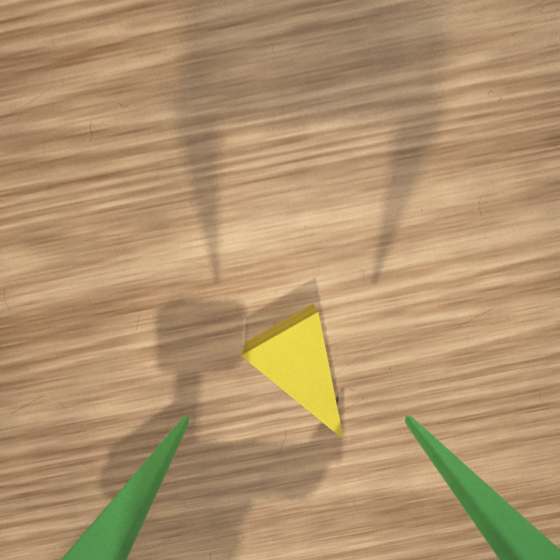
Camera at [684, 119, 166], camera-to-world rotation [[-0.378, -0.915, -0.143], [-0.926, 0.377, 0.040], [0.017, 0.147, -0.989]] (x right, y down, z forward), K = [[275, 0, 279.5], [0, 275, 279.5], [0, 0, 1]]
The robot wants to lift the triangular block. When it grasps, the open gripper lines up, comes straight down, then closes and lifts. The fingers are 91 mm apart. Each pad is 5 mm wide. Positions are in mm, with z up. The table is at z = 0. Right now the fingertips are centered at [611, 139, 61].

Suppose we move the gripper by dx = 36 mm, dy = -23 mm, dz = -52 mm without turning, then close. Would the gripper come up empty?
Yes

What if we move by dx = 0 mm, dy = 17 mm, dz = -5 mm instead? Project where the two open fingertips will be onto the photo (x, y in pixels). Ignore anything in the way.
[157, 426] and [363, 425]

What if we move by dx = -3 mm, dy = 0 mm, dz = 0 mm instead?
[191, 425] and [407, 424]

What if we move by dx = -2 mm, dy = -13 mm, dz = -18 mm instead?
[228, 388] and [414, 388]

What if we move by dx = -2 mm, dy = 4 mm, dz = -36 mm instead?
[203, 382] and [368, 382]
